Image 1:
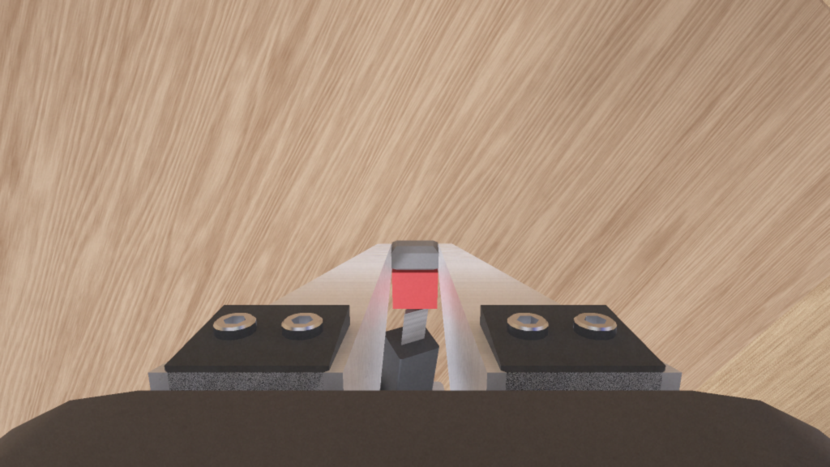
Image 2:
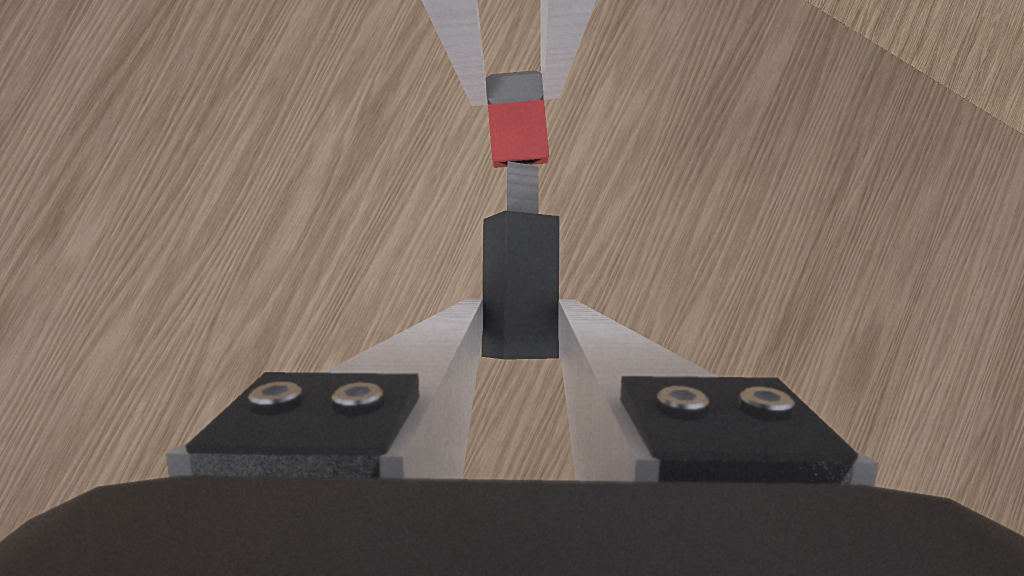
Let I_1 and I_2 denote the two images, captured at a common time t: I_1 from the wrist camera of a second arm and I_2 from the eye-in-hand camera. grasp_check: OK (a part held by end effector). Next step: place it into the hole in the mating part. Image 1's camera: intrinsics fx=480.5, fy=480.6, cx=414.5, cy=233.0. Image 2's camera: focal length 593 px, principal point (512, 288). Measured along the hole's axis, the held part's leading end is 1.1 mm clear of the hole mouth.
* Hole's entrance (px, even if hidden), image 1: (415, 303)
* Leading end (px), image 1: (415, 309)
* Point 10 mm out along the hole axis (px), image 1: (415, 326)
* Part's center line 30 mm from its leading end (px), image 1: (407, 371)
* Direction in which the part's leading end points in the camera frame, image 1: [0.09, -0.85, -0.52]
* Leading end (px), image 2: (521, 164)
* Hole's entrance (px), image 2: (520, 162)
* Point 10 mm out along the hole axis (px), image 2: (523, 199)
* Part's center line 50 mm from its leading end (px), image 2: (519, 357)
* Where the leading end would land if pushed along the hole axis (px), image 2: (520, 160)
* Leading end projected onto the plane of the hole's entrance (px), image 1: (415, 306)

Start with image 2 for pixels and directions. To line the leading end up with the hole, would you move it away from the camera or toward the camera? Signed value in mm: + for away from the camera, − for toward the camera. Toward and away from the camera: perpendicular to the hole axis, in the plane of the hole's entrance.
1.6

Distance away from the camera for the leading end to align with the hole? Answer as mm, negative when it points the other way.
1.6

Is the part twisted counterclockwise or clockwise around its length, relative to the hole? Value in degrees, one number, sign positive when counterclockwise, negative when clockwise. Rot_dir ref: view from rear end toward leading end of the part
-27

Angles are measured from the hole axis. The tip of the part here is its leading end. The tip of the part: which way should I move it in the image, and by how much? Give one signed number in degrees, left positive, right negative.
5°

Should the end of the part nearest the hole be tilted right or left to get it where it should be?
left

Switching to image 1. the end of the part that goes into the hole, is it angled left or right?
right

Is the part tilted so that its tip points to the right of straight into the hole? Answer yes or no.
yes
